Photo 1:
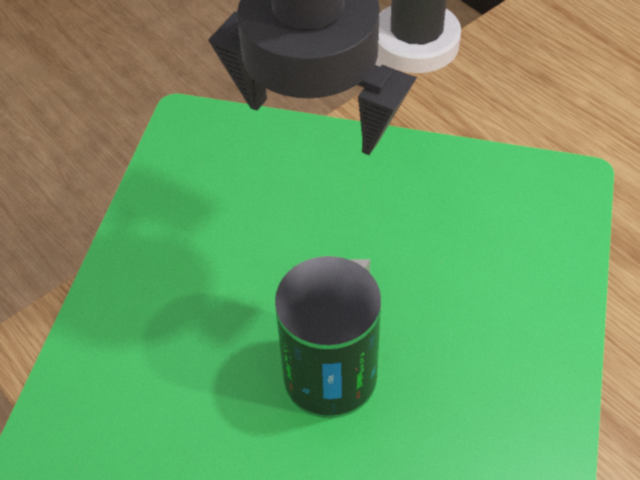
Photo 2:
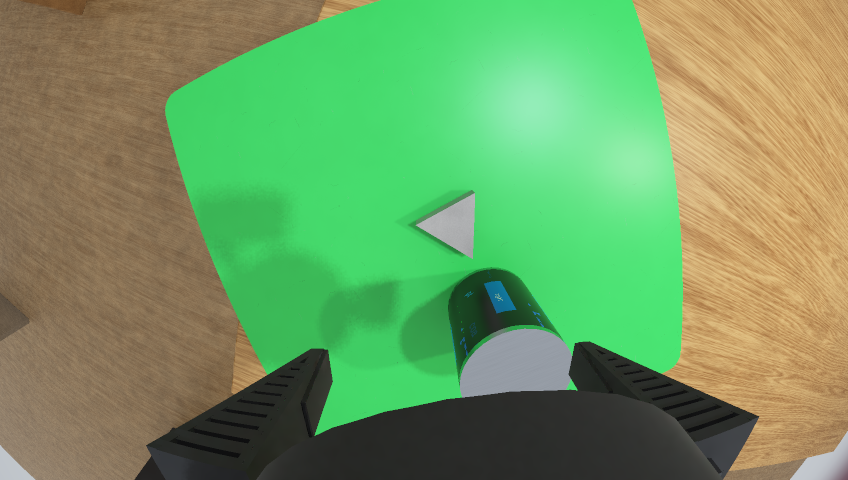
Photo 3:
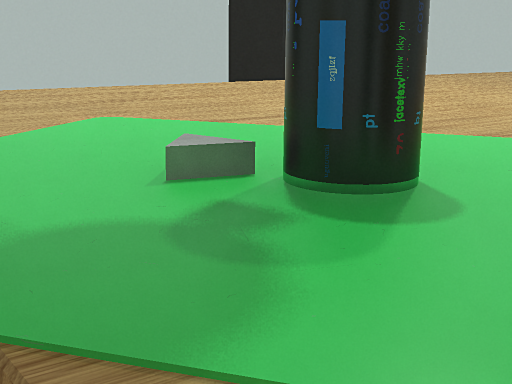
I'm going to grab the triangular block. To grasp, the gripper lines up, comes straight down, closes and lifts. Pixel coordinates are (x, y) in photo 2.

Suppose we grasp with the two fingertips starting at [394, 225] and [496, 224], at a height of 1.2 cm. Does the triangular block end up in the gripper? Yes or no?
Yes
